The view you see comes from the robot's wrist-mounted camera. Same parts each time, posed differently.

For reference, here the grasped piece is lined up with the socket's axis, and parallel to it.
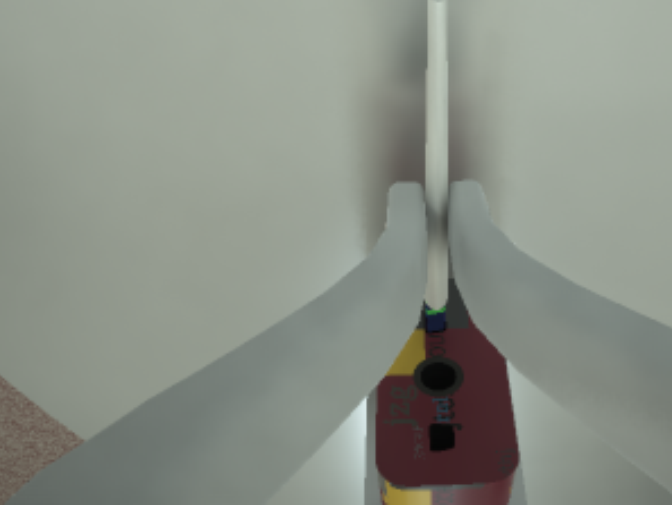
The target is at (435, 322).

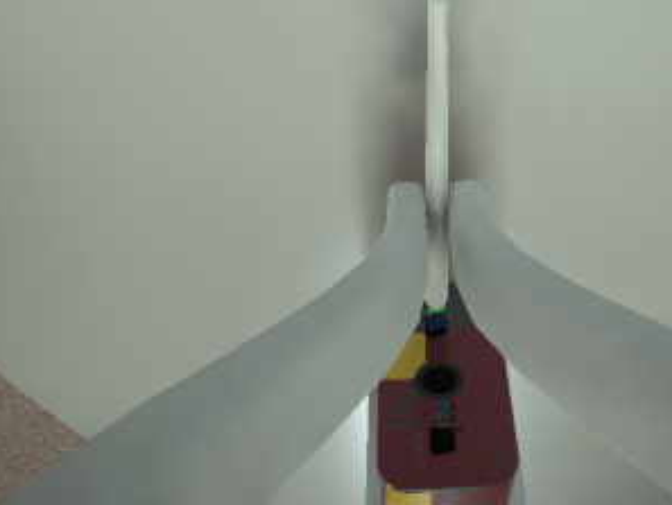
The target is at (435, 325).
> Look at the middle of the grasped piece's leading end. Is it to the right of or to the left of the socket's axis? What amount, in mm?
0 mm
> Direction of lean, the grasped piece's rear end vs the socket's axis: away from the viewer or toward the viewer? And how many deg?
0°
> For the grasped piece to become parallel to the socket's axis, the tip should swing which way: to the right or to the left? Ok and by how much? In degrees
0°
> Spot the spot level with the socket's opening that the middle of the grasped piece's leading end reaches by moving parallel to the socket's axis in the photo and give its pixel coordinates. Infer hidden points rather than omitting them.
(435, 324)

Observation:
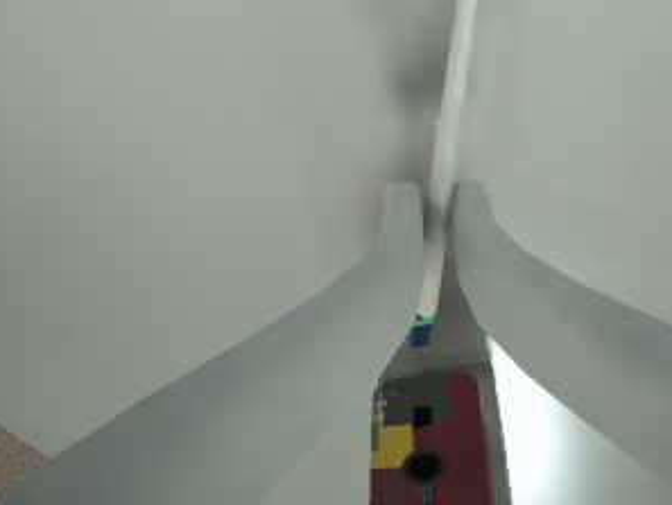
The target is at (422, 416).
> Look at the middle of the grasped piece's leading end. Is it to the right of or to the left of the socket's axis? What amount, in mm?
Right, 4 mm
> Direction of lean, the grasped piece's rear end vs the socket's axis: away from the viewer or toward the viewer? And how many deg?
Away, 5°
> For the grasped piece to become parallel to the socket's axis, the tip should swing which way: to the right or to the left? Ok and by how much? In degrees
Right, 17°
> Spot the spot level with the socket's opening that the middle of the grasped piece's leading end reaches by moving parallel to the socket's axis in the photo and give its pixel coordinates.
(439, 413)

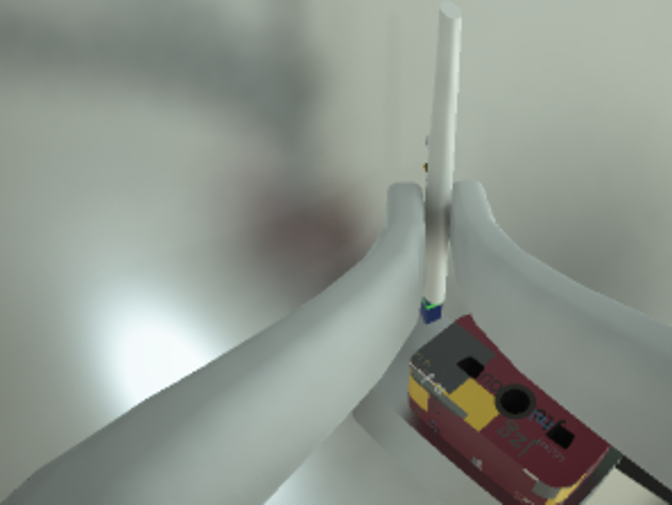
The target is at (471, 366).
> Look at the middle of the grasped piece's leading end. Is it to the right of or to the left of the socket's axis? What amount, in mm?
Left, 10 mm
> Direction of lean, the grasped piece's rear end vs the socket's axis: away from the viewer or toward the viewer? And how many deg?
0°
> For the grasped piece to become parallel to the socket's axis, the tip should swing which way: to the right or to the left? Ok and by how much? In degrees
0°
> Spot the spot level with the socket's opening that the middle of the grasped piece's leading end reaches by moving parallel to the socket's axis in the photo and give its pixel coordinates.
(425, 368)

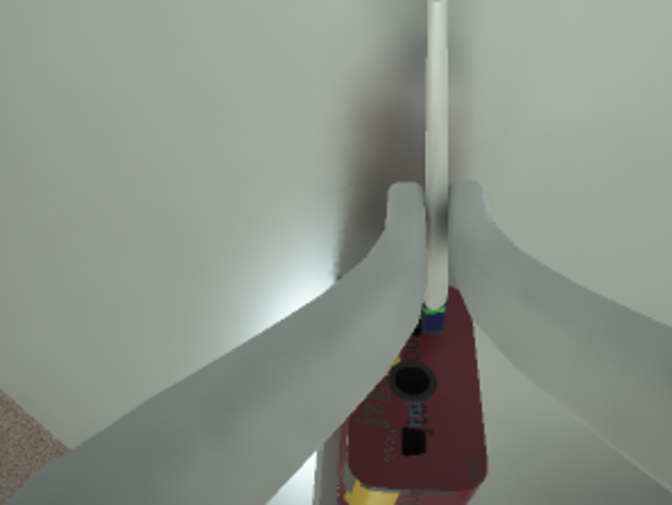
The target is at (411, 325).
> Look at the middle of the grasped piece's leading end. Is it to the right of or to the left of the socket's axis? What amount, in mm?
Right, 4 mm
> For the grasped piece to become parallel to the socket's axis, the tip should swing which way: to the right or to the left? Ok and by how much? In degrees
Left, 11°
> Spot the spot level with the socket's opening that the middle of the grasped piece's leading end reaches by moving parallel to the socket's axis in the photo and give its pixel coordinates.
(433, 326)

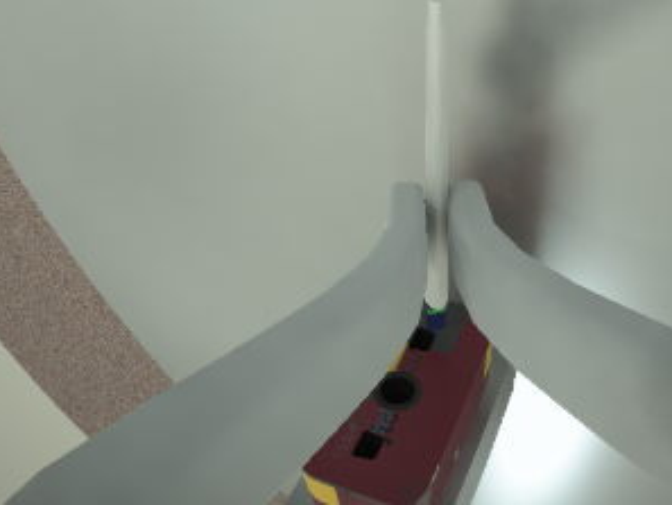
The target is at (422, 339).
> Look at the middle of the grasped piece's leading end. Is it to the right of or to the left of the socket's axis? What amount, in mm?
Right, 2 mm
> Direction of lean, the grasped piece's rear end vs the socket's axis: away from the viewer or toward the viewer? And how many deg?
0°
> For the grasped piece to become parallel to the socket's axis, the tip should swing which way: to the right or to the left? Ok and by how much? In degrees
0°
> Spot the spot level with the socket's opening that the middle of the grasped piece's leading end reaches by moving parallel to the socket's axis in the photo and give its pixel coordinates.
(435, 333)

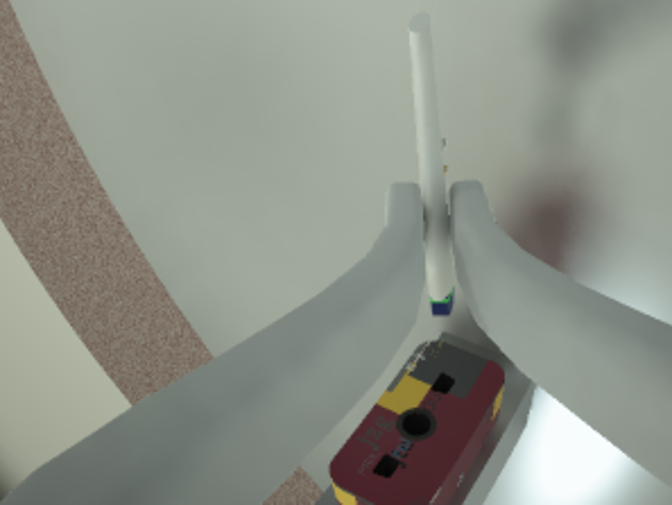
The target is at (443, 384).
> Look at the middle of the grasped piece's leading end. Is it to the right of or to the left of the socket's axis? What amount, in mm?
0 mm
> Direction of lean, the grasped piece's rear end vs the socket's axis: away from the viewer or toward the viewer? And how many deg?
Toward, 8°
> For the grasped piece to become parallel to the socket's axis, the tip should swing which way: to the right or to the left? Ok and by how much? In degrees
Left, 3°
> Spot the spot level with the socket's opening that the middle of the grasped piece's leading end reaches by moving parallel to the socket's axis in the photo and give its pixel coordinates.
(441, 394)

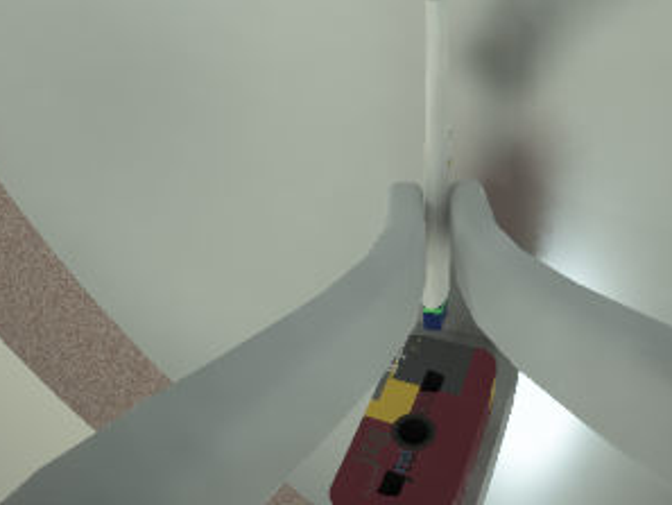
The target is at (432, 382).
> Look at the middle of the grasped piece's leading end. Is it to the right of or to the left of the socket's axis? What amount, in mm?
Right, 1 mm
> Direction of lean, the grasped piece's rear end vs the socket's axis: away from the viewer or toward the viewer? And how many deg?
Away, 3°
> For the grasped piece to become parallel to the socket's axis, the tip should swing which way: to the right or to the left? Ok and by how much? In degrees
Right, 1°
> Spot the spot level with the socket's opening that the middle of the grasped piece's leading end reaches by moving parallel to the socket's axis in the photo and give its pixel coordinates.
(436, 375)
